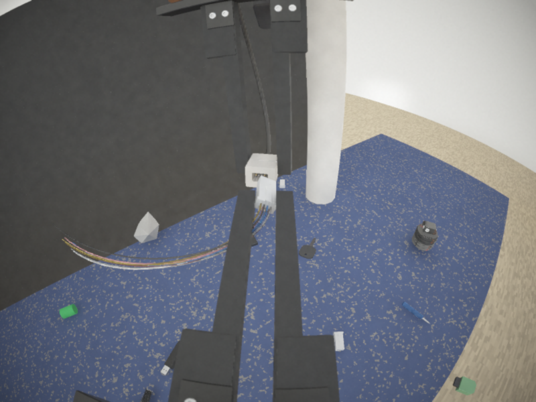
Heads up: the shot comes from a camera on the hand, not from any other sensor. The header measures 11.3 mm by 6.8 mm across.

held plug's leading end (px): [266, 182]
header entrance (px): [259, 177]
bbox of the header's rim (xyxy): [251, 172, 268, 182]
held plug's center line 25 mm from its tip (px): [265, 206]
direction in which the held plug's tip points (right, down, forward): [0.03, -0.62, 0.78]
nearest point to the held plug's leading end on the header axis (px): [257, 183]
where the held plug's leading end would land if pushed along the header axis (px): [268, 176]
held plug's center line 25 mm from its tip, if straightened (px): [259, 203]
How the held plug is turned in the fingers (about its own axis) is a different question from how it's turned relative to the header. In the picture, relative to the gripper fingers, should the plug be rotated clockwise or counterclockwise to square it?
It should be rotated counterclockwise.
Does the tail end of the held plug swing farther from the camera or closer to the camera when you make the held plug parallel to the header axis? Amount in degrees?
closer, 2°
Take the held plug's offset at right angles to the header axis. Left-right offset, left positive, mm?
-5 mm
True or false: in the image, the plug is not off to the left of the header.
True
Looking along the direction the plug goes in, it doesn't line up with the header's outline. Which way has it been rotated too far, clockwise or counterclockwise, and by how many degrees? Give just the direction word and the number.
clockwise 24
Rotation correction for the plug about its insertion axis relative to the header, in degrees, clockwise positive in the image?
-24
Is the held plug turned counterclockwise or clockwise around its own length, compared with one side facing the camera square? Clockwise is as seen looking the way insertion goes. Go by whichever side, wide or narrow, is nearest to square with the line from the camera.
clockwise
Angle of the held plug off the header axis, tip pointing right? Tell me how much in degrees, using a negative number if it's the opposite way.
-8
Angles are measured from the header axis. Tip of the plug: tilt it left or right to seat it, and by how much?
Right by 8°
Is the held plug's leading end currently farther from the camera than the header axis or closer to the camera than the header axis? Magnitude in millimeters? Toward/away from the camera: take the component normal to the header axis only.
closer, 4 mm
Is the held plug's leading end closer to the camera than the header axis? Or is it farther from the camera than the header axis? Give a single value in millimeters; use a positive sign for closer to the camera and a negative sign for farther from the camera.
4
